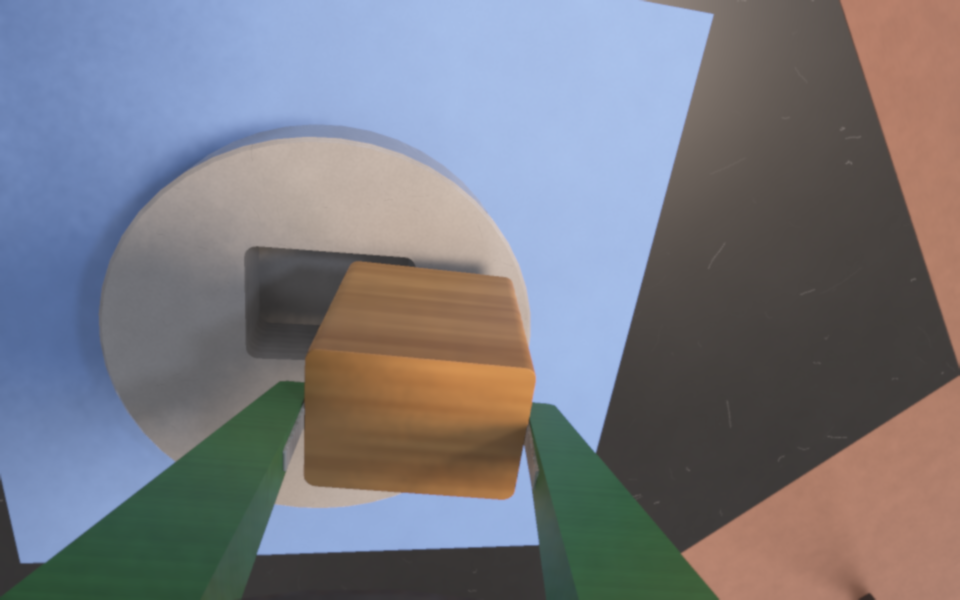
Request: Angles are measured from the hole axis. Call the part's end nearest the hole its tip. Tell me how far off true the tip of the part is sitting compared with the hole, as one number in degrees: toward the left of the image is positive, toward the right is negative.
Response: -8°

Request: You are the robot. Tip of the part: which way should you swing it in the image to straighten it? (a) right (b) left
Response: b

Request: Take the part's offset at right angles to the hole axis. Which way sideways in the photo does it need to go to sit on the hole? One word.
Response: left

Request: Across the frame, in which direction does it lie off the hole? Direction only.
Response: right

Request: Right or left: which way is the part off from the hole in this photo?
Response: It's off to the right.

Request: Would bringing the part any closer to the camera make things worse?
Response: No

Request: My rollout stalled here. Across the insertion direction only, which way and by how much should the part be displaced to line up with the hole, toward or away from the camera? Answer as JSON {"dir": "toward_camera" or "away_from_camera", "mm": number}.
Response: {"dir": "toward_camera", "mm": 1}

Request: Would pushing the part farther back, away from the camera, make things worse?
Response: Yes
